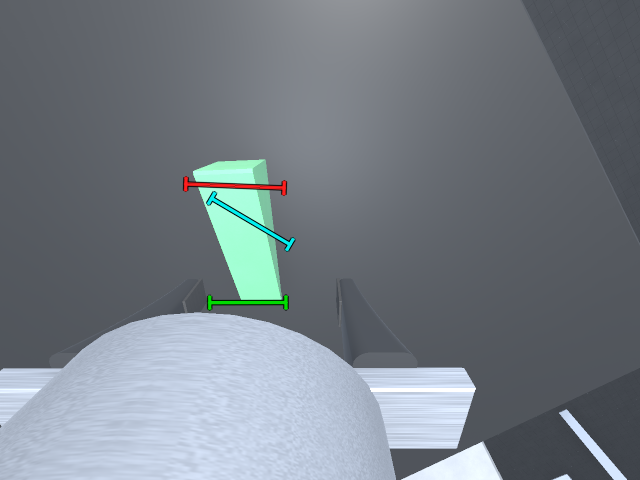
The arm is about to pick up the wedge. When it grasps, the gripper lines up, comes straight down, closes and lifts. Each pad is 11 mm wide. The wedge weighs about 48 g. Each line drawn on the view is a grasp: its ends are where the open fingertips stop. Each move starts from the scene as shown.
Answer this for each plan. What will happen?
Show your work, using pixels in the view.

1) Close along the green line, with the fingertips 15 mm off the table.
Open fingertips: (209, 302) and (285, 302)
Way in: clear.
Between the pads: nothing. They close 8 mm short of it.
Answer: The fingers miss it, and close on air.

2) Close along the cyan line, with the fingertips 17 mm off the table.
Open fingertips: (211, 198) and (289, 244)
Way in: a finger hits the wedge at (201, 195).
Answer: A finger hits the wedge on the way in.
